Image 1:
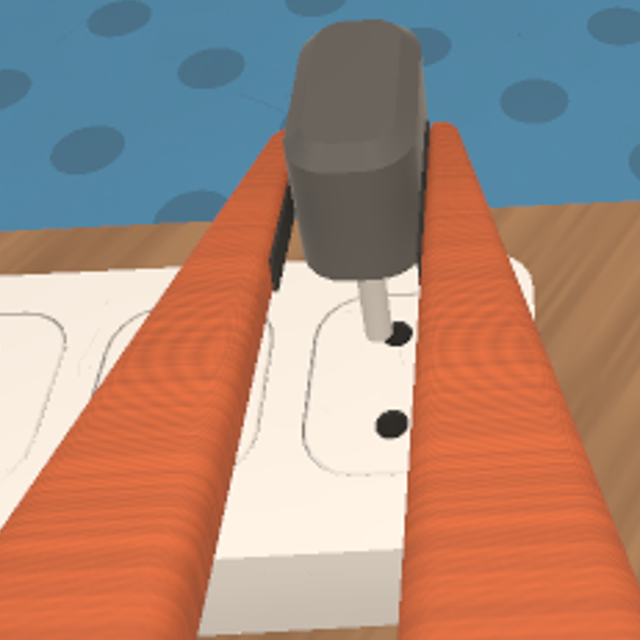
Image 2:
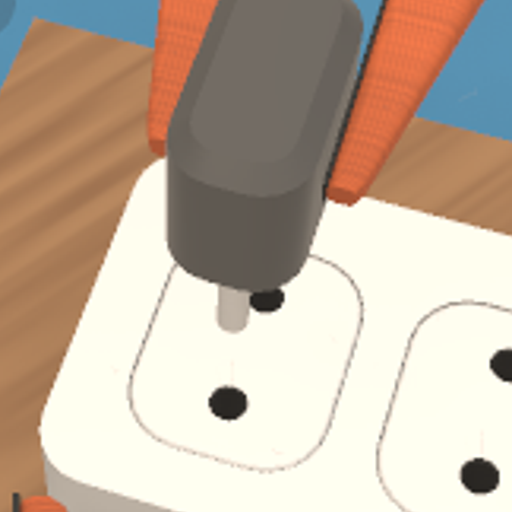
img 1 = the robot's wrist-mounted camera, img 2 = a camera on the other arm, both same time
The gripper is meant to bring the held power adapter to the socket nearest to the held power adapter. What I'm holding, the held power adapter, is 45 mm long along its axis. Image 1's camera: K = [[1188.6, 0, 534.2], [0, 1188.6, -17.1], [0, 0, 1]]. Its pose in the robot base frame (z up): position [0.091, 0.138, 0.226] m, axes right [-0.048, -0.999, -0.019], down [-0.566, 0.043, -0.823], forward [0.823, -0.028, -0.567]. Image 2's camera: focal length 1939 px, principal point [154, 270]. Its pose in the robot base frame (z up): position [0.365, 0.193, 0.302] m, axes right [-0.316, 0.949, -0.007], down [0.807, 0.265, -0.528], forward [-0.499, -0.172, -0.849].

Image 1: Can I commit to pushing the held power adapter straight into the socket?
Yes. It's lined up and straight, so push it straight in.

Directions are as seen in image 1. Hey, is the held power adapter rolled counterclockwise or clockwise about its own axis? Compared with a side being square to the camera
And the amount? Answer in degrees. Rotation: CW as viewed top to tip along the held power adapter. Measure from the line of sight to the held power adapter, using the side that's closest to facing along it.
Clockwise, 9 degrees
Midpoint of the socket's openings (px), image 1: [394, 377]
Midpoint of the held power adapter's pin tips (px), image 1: [382, 286]
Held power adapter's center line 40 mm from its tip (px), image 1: [356, 101]
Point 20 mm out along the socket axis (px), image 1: [384, 301]
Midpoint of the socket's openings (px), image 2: [247, 349]
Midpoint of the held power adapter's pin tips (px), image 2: [252, 264]
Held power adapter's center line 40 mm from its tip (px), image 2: [266, 88]
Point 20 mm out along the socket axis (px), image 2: [252, 278]
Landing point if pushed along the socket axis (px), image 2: [246, 349]
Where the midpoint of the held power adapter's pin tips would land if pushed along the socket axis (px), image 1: [394, 377]
